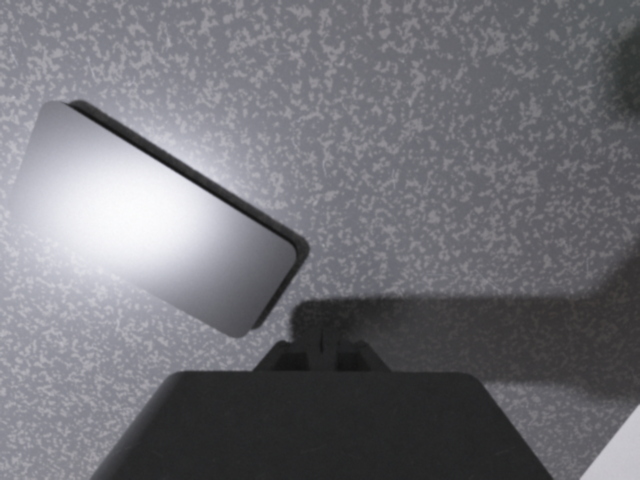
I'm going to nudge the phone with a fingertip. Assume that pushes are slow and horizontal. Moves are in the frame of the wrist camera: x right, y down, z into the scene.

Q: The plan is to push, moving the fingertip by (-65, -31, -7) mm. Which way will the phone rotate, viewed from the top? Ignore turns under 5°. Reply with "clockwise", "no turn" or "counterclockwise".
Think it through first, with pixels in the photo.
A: The push goes from (321, 344) to (206, 293).
In the photo, it goes mostly left.
The center of mass is at (159, 230).
The push's line passes below the center of mass.
Pushing left, below the center of mass, turns it clockwise.
Answer: clockwise

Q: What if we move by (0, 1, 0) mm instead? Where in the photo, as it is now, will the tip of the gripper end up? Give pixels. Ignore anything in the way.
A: (321, 345)

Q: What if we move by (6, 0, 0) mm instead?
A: (332, 344)

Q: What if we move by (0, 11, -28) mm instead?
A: (322, 389)

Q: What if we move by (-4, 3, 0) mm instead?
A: (314, 348)

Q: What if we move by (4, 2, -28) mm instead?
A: (331, 369)
